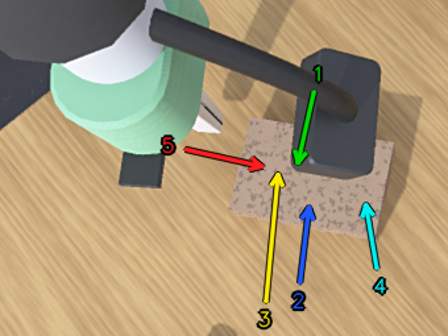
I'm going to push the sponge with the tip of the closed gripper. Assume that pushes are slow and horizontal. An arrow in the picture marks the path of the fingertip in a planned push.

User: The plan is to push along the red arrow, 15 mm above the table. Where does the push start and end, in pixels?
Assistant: From (186, 149) to (261, 166)

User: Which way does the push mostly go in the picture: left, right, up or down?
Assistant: right

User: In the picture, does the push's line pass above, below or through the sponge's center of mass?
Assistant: Through it

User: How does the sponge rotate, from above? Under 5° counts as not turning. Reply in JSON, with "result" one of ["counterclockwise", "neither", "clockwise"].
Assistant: {"result": "neither"}
